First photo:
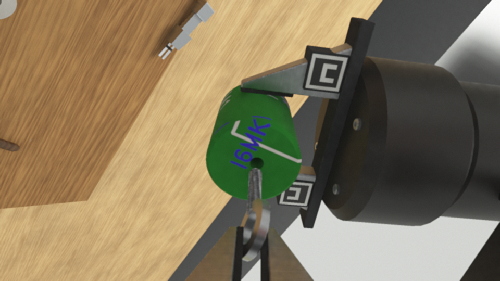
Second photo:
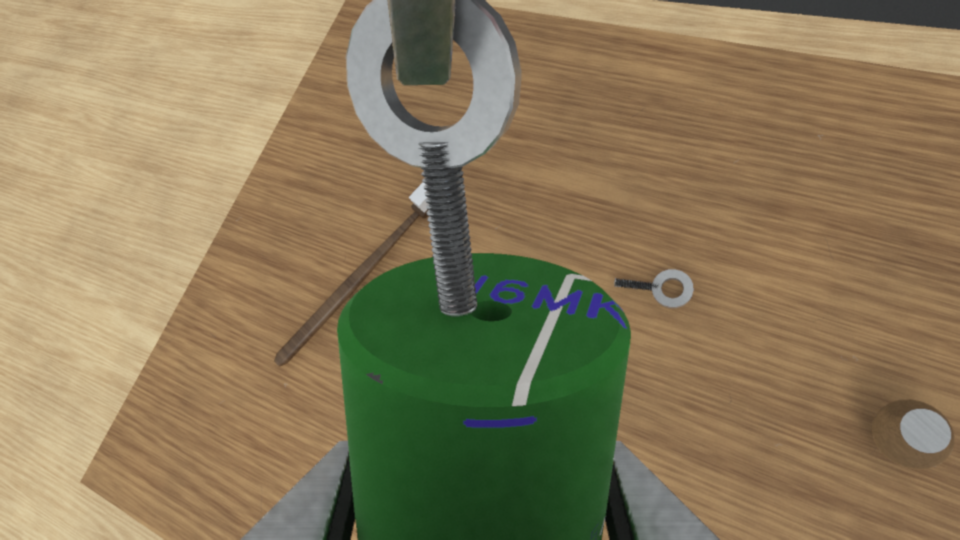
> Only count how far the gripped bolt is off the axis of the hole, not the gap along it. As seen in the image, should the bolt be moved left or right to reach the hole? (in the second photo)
Right
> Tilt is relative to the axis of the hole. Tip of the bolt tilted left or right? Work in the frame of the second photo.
Right
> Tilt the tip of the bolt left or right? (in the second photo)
Left
